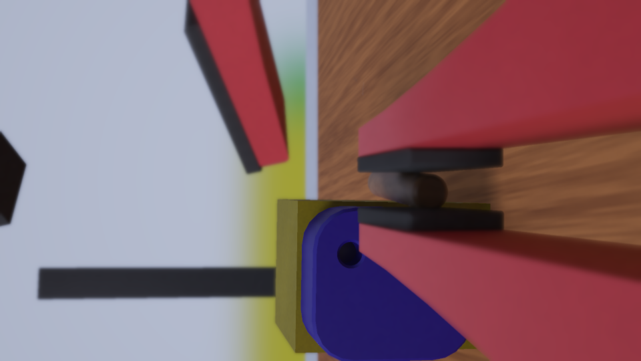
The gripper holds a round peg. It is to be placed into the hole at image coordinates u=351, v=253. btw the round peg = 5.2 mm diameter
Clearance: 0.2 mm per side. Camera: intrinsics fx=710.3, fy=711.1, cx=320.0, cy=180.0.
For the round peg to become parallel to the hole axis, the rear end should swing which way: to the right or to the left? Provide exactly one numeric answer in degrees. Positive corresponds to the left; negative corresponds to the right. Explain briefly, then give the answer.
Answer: Tip at [381, 182]
30 mm back along its center line: [429, 192]
If it were straight, that would be at [437, 179]
The difference has a component of 8.1 px to the left
At about 6.74 px/mm, that's 8.1 / 6.74 = 1.2 mm
Its rear end leans asin(1.2 / 30) = 2° that way, so its tip points to the right
Answer: -2
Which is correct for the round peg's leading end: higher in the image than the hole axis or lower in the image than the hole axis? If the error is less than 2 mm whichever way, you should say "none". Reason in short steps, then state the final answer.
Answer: Tip at [381, 182], hole at [351, 253]
Gap along the axis ≈ 36.1 mm
Pushed straight in, it lands at [339, 184]
Its miss has a component of 69.8 px toward the top of the picture
Scale that way ≈ 4.29 px/mm
Offset = 69.8 / 4.29 = 16.3 mm
Answer: higher
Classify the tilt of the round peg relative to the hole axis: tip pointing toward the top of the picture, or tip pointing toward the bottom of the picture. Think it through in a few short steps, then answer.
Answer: Tip at [381, 182]
30 mm back along its center line: [429, 192]
If it were straight, that would be at [437, 179]
The difference has a component of 12.5 px toward the bottom of the picture
At about 7.07 px/mm, that's 12.5 / 7.07 = 1.8 mm
Its rear end leans asin(1.8 / 30) = 3° that way, so its tip points toward the top of the picture
Answer: up
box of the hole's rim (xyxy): [339, 242, 362, 265]
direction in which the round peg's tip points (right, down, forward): [-0.14, -0.04, 0.99]
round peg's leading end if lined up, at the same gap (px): [395, 271]
